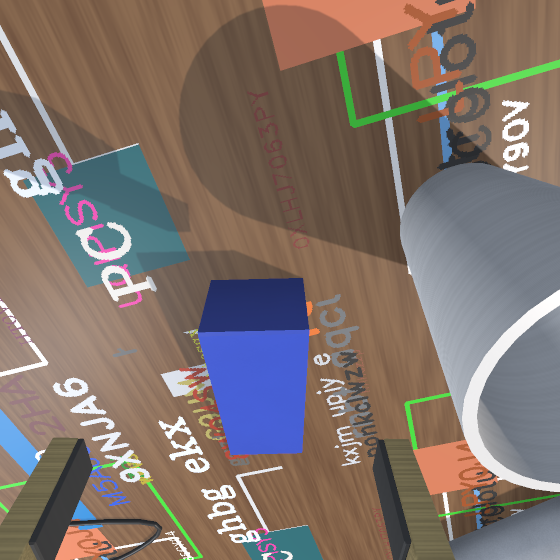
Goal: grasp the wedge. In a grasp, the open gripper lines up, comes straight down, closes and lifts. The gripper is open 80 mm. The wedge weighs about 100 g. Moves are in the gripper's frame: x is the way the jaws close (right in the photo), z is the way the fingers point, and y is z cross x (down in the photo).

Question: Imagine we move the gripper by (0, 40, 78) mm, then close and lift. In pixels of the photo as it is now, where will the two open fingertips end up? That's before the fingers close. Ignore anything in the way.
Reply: (165, 369) and (330, 370)

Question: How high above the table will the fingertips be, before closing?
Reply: 14 mm

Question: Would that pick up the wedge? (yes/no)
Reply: yes
